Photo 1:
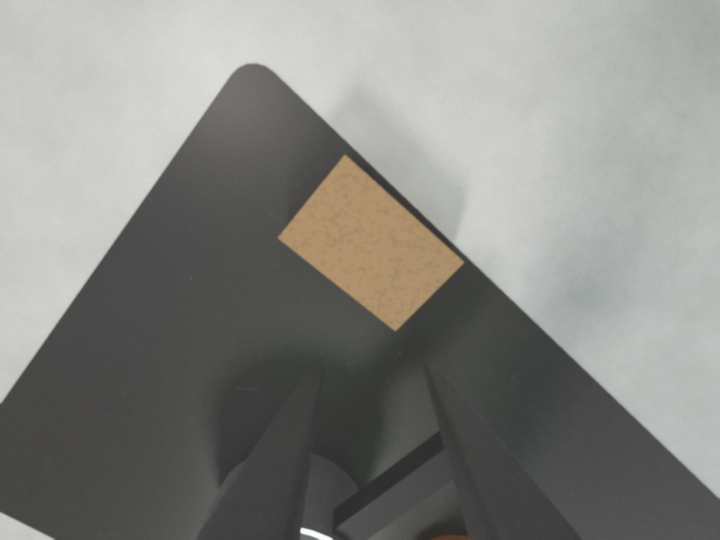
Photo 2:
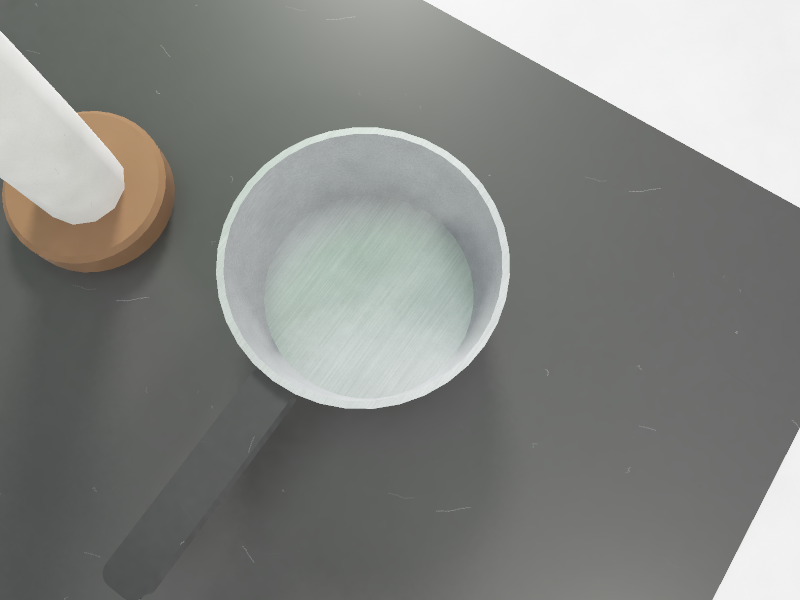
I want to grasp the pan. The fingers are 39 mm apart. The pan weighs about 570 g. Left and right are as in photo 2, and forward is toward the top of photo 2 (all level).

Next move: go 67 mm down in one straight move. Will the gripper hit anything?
No
